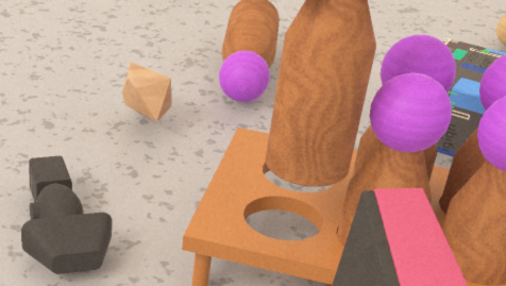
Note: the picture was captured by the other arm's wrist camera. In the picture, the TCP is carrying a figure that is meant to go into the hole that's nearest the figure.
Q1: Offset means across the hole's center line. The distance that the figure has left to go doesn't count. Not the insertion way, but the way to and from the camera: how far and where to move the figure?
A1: 6 mm farther from the camera
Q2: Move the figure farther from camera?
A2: Yes
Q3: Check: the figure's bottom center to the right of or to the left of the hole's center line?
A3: right
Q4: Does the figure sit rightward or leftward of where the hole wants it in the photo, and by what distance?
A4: Rightward, 4 mm
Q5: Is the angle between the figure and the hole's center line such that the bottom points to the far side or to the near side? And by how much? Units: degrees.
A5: 0°
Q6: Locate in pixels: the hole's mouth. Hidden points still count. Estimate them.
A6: (283, 217)
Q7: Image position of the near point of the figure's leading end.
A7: (303, 185)
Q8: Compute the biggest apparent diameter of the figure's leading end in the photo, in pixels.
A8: 80
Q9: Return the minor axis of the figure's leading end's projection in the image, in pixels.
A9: 39
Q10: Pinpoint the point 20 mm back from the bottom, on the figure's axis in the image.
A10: (318, 101)
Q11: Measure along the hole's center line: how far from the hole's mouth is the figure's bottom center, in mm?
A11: 22 mm
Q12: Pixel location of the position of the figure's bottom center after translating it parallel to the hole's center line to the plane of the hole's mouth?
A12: (294, 229)
